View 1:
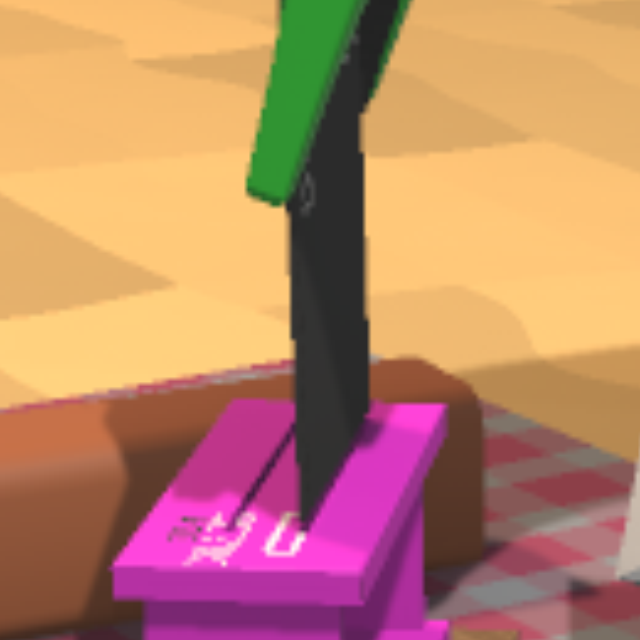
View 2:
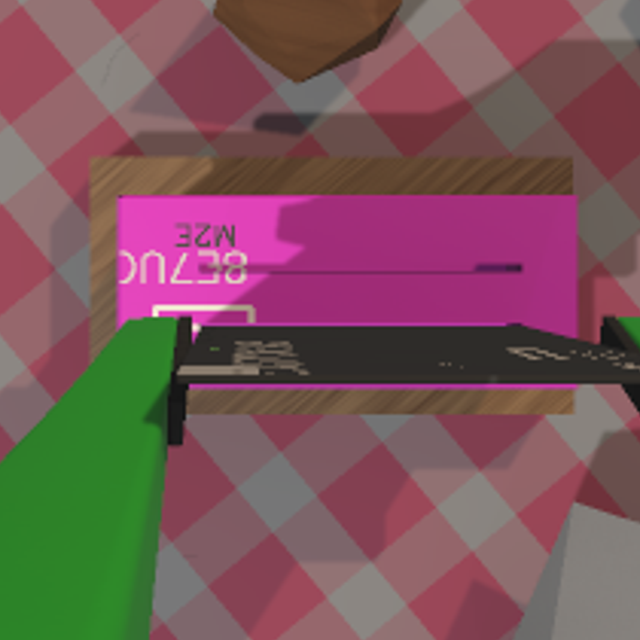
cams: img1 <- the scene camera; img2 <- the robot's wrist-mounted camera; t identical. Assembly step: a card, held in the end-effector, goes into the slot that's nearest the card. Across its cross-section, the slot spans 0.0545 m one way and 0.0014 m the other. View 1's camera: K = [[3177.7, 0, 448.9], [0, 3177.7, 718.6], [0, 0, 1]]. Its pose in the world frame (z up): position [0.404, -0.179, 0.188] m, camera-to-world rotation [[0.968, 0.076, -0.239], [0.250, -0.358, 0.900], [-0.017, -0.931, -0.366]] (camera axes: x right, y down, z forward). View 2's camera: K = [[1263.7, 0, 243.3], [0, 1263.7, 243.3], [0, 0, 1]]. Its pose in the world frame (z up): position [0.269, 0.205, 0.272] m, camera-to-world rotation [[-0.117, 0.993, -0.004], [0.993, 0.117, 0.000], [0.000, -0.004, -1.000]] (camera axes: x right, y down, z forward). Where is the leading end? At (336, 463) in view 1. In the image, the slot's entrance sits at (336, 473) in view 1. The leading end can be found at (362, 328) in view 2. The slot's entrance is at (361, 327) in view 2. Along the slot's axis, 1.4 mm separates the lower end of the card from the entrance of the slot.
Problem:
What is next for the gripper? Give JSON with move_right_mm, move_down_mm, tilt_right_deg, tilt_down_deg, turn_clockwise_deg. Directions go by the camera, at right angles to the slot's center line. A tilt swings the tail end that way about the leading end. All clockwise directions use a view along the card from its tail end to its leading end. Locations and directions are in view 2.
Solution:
{"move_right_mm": 0.0, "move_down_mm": -0.1, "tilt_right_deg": 0, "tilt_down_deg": 0, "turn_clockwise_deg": 0}
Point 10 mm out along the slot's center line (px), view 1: (334, 403)
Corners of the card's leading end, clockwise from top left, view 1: (363, 413), (369, 413), (307, 518), (300, 518)
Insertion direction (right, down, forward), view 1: [0.02, 0.93, 0.37]
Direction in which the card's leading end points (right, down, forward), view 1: [0.02, 0.93, 0.36]
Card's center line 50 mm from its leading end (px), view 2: (401, 351)
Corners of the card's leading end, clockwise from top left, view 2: (209, 325), (515, 325), (515, 330), (209, 331)
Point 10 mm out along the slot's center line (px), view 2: (367, 331)
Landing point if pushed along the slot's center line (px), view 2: (361, 327)
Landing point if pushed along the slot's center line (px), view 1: (337, 473)
